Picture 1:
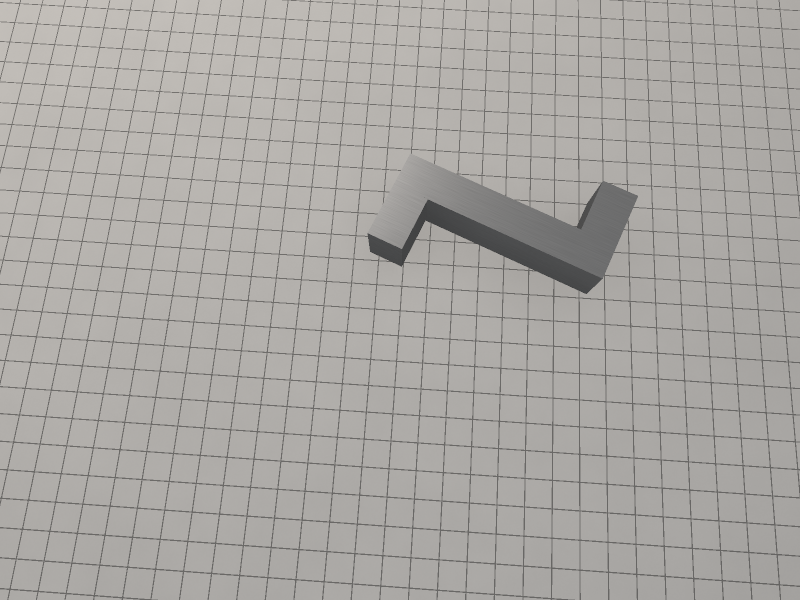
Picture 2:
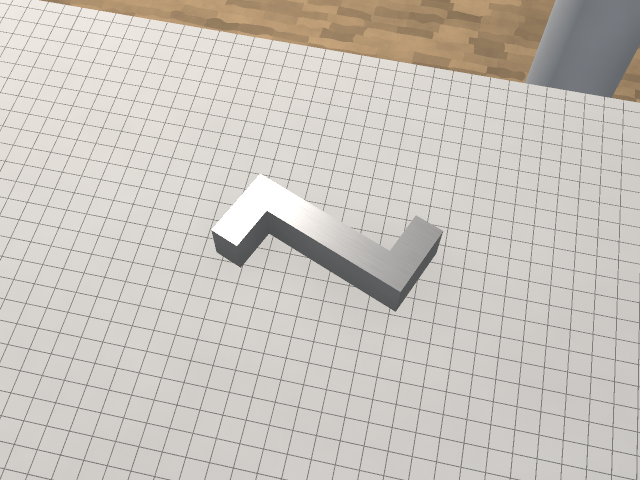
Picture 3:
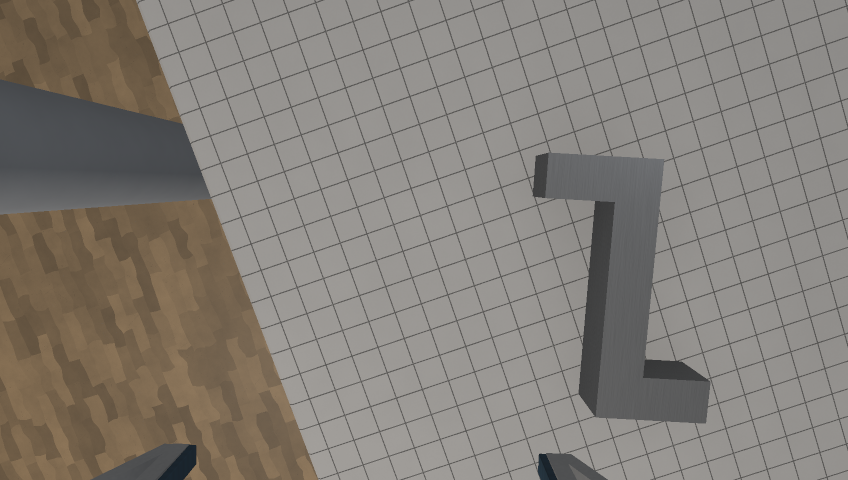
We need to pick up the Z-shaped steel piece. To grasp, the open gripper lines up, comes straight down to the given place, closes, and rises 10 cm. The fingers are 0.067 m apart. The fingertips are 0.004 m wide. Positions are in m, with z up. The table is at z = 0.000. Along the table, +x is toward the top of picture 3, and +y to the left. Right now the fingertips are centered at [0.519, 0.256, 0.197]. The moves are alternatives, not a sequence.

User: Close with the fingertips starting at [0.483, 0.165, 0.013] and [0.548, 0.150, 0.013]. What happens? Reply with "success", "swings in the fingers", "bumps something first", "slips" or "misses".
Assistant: bumps something first

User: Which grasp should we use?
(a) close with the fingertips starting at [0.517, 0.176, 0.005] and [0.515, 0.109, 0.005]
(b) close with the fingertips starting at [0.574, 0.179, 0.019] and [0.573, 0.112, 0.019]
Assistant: (a)

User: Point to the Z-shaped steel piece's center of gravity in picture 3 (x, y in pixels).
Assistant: [618, 285]

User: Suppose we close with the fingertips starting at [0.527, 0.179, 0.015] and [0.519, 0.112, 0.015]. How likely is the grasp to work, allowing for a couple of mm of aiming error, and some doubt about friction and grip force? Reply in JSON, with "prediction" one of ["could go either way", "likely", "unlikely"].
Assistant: {"prediction": "likely"}

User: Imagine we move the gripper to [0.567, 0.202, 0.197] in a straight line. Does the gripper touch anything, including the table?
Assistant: No.
